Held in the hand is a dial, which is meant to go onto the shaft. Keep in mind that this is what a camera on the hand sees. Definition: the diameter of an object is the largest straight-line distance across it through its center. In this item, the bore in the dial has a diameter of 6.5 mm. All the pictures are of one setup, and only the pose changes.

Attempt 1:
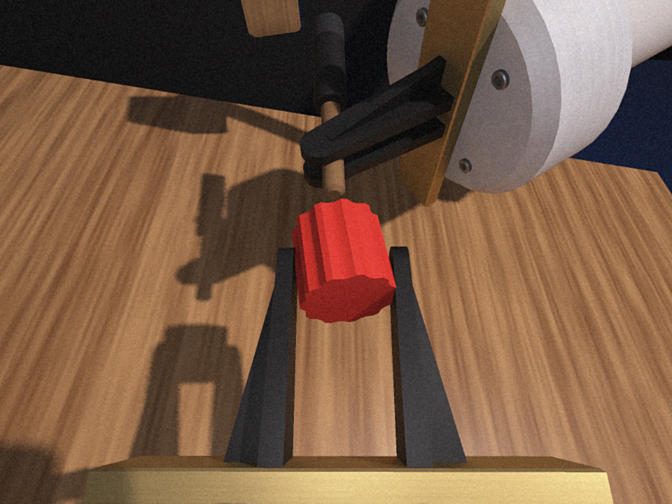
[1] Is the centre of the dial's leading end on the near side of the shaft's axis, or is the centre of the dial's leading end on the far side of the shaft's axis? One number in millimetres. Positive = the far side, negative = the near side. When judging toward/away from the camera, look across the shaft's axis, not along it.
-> -2.0

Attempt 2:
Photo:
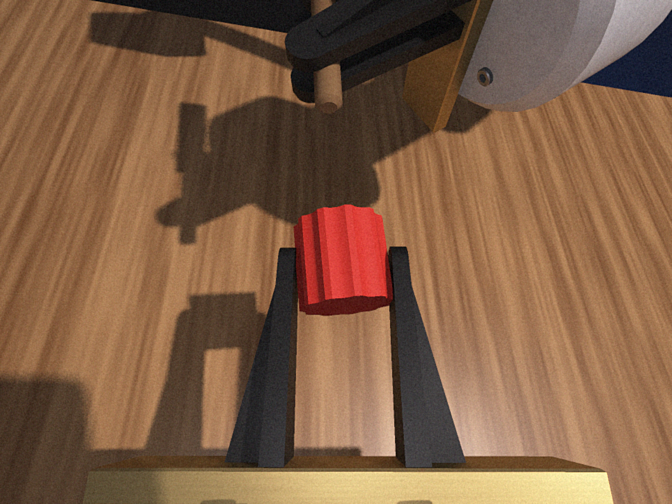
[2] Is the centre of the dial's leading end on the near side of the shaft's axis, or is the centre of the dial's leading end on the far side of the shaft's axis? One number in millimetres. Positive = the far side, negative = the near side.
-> 18.8
